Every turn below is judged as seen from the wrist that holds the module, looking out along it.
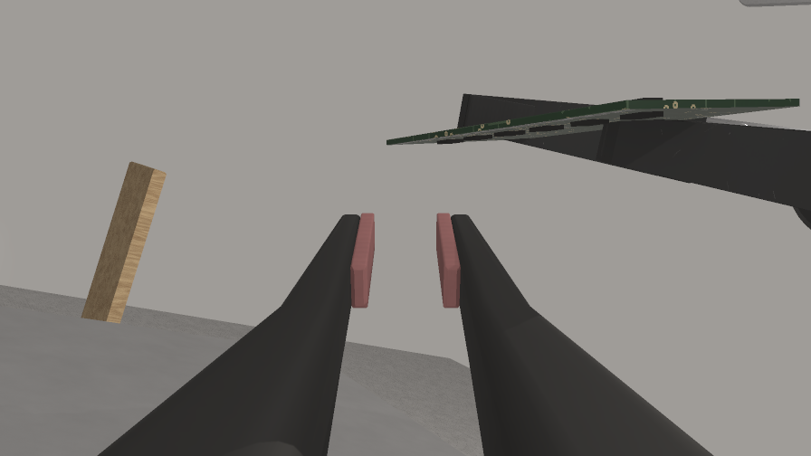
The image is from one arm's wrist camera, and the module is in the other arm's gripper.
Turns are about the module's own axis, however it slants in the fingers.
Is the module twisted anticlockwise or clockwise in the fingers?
clockwise

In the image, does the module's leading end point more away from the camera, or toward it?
toward
